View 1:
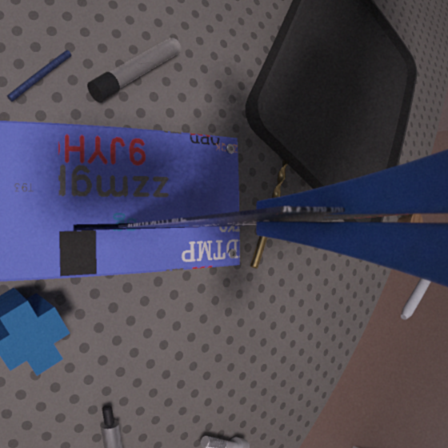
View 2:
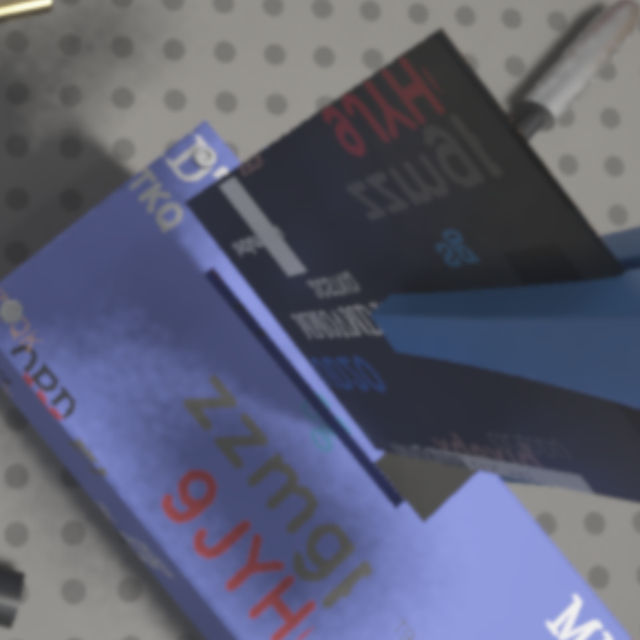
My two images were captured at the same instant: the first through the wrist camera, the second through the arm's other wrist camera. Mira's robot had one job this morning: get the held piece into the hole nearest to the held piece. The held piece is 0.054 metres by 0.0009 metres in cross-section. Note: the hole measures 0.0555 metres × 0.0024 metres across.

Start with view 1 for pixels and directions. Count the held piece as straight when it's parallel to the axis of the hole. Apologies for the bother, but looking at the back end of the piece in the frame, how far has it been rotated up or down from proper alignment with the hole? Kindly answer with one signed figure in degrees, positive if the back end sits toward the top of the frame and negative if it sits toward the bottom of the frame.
+3°
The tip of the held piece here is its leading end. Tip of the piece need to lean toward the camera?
Yes
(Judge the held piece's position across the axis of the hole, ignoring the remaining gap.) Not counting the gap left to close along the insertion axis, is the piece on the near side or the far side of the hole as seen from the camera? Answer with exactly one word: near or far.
far
